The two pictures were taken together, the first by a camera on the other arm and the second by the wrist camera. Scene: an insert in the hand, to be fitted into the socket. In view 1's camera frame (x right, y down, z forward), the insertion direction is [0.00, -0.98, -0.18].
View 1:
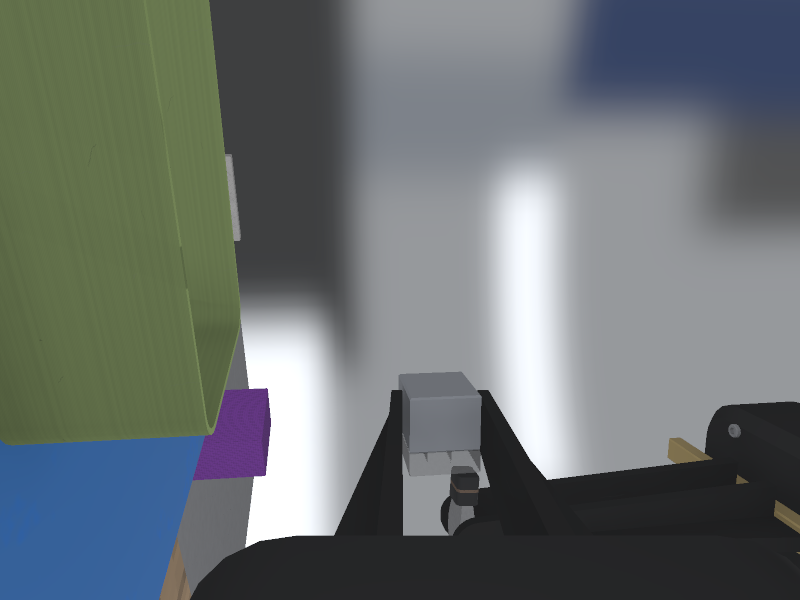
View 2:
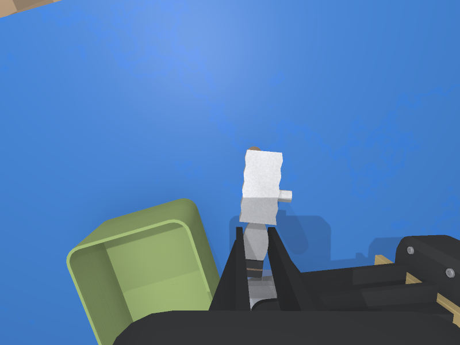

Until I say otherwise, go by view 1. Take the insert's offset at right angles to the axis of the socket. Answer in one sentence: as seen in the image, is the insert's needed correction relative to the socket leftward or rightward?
Its needed correction is leftward.

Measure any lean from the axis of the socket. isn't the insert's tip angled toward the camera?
no

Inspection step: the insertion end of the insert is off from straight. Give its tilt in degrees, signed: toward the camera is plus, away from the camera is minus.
-6°

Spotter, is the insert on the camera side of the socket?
No

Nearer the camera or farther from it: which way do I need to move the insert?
Nearer the camera.

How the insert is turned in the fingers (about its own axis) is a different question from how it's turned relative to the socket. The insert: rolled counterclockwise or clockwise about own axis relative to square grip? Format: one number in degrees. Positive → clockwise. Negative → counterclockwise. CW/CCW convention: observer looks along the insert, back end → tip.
1
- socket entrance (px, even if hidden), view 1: (437, 457)
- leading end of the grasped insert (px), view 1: (465, 471)
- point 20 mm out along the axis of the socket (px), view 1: (436, 515)
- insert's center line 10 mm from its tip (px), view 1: (462, 501)
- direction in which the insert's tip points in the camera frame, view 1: [0.07, -0.99, -0.08]
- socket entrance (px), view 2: (252, 277)
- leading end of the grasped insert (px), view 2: (252, 275)
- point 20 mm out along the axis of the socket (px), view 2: (253, 244)
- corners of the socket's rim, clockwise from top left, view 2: (243, 274), (261, 274), (263, 280), (243, 280)
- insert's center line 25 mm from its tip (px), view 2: (256, 229)
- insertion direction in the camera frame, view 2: [0.00, 0.99, 0.16]
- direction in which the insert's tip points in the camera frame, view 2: [-0.09, 0.99, 0.08]
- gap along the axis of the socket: 6.1 mm
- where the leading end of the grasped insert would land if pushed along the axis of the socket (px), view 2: (251, 285)
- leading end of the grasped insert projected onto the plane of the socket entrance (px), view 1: (465, 453)
